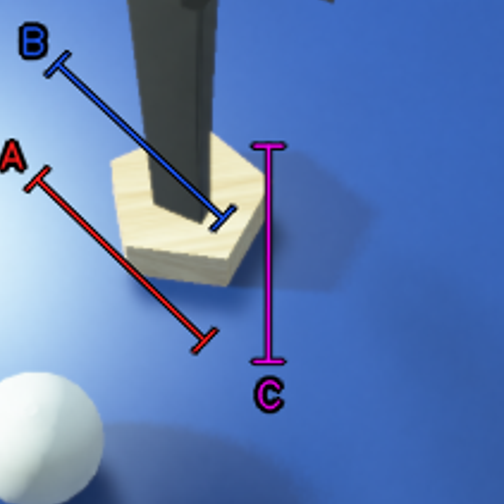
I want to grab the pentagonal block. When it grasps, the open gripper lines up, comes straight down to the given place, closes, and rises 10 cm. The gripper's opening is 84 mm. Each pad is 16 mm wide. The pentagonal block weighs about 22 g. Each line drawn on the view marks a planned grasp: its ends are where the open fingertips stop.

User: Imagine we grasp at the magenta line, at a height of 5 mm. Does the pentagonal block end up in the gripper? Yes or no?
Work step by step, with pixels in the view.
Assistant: Open fingertips: (268, 361) and (268, 145)
Way in: clear.
The fingers overlap it by 14 mm from their tips.
They only catch its edge, so the first finger pushes it aside.
Answer: No
